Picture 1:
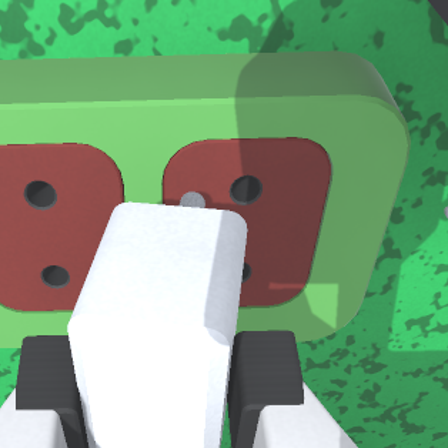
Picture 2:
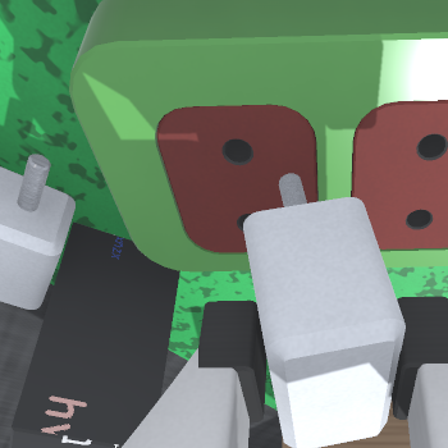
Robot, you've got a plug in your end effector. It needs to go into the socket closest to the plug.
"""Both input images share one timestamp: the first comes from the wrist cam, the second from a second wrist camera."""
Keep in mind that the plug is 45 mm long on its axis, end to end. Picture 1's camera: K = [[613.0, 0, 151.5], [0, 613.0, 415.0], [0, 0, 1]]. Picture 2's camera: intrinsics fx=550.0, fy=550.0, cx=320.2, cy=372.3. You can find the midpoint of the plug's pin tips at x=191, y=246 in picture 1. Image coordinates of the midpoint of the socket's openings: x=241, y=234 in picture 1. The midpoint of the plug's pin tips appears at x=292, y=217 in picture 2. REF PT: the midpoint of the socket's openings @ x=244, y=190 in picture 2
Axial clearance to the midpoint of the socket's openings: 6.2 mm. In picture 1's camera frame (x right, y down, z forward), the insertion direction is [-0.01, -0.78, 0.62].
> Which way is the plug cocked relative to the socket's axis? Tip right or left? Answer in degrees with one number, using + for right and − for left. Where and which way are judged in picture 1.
11

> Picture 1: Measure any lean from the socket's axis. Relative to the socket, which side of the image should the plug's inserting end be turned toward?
Left

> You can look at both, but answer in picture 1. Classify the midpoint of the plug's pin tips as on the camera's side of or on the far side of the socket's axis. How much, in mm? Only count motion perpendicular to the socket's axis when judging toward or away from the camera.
3.5 mm to the camera's side

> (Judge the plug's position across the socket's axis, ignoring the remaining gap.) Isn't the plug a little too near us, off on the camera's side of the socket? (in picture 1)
Yes

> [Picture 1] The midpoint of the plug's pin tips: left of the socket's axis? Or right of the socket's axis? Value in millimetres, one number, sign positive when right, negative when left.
-9.7

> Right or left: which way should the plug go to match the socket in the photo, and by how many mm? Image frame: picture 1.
Right, 9.7 mm

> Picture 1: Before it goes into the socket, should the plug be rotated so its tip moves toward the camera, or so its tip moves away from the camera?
It should be rotated so its tip moves toward the camera.
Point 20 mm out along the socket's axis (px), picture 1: x=252, y=301
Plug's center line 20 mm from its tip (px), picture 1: x=174, y=317
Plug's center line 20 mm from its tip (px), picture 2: x=311, y=291
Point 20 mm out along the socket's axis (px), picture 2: x=238, y=262
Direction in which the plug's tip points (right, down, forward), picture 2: [-0.20, -0.85, 0.49]
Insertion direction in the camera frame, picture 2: [-0.01, -0.86, 0.51]
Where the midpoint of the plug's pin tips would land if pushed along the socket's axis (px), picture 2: x=293, y=196
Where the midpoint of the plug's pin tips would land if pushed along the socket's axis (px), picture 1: x=190, y=227
